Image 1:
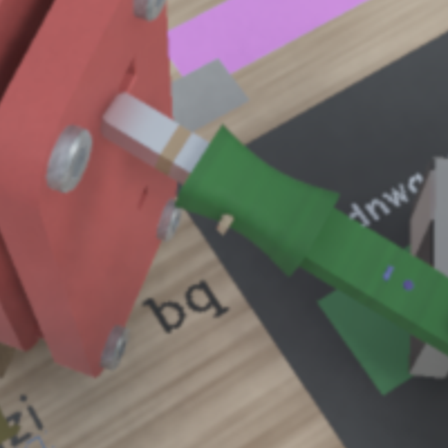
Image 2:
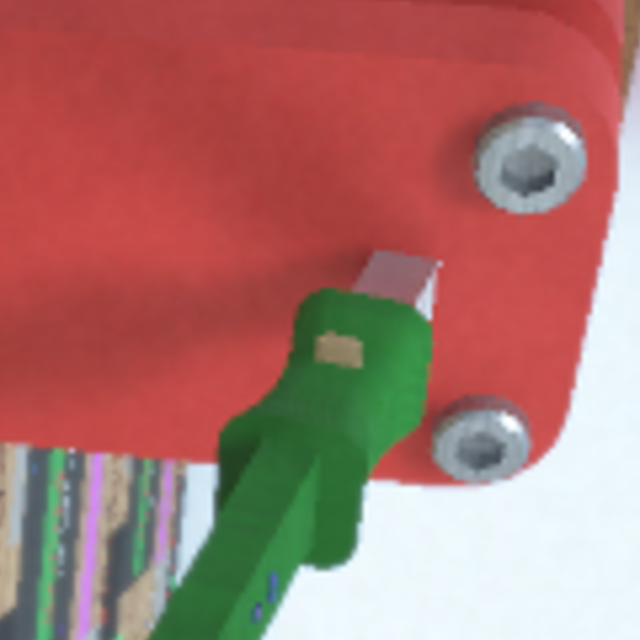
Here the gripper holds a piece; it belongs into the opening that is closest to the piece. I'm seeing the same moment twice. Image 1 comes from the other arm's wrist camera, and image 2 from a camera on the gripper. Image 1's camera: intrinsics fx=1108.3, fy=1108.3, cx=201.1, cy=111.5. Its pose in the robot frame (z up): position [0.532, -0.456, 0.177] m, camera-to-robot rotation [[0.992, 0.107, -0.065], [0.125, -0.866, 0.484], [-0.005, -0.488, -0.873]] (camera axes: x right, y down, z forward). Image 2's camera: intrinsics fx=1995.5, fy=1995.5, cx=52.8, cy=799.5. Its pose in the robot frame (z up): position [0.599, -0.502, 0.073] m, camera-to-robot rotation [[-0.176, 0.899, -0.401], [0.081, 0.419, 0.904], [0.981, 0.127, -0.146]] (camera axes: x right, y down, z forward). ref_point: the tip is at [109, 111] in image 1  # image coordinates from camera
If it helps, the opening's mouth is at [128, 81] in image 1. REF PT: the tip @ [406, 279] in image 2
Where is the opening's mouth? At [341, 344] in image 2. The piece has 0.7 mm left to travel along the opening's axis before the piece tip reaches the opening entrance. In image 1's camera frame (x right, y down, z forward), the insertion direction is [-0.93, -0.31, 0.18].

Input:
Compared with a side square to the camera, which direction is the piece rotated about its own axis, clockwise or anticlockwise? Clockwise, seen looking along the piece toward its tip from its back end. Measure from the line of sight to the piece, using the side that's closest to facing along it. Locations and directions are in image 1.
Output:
clockwise

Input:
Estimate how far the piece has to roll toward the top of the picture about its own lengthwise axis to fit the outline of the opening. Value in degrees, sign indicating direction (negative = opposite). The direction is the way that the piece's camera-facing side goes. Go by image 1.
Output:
0

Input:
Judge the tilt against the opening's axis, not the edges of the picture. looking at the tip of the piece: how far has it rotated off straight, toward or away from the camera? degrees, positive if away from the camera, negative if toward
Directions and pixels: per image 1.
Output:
-6°

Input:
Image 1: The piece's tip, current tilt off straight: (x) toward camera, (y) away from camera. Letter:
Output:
x

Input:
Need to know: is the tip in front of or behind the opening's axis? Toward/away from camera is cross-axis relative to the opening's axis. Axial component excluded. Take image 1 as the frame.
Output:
in front

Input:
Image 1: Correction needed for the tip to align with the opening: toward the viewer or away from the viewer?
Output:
away

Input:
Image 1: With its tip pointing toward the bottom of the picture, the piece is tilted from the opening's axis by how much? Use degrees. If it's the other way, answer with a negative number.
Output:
-13

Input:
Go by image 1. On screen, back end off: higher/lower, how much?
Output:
Lower, 13°
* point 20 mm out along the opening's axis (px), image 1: [295, 136]
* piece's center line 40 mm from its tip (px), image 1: [433, 307]
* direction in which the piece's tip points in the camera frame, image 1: [-0.85, -0.51, 0.08]
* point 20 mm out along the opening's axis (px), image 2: [307, 555]
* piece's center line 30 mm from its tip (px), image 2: [263, 537]
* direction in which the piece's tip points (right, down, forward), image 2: [0.37, -0.64, 0.68]
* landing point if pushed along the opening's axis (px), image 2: [407, 272]
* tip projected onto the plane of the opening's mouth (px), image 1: [103, 109]
